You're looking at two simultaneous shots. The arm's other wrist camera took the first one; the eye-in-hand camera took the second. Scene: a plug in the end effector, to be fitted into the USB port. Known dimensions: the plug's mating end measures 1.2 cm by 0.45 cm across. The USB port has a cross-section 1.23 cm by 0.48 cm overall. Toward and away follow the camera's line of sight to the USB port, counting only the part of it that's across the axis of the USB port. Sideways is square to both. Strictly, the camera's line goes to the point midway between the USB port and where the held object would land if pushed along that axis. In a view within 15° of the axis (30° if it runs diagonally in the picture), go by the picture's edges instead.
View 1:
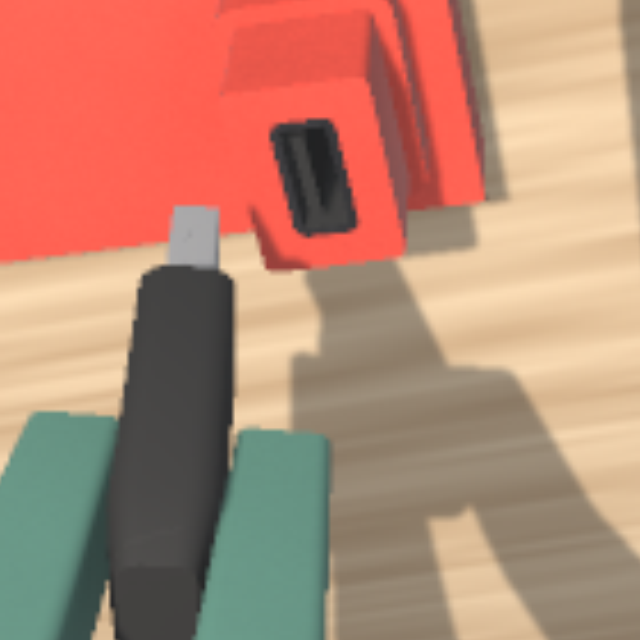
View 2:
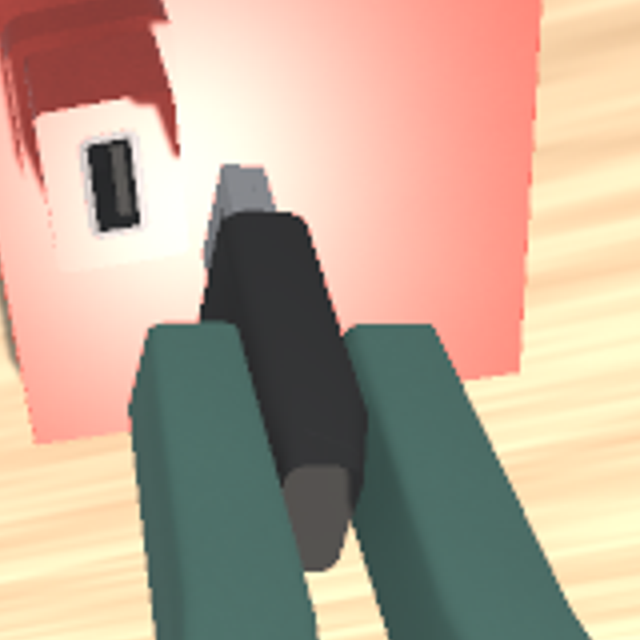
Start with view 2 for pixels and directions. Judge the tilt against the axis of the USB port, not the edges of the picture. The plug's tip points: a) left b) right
b
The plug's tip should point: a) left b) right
a
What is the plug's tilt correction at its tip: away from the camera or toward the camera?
The tip needs 2° toward the camera.
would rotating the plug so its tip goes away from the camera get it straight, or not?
no
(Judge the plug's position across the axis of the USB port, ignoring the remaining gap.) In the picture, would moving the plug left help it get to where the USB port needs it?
Yes
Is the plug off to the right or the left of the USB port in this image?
The right
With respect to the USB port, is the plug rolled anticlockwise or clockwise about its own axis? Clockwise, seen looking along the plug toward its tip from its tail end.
Clockwise
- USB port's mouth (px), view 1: [314, 178]
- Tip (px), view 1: [197, 253]
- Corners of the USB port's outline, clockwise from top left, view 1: [278, 132], [325, 125], [349, 223], [304, 229]
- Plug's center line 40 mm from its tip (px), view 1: [163, 565]
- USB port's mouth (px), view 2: [113, 186]
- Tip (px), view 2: [232, 211]
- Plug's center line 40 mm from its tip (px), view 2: [300, 473]
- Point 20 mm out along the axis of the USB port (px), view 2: [140, 297]
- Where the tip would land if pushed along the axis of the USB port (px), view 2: [216, 162]
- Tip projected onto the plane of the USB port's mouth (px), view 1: [207, 198]
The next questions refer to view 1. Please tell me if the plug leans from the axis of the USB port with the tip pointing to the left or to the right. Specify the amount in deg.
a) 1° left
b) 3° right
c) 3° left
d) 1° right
c
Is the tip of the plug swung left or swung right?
It's swung left.
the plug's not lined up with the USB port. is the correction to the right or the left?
to the right
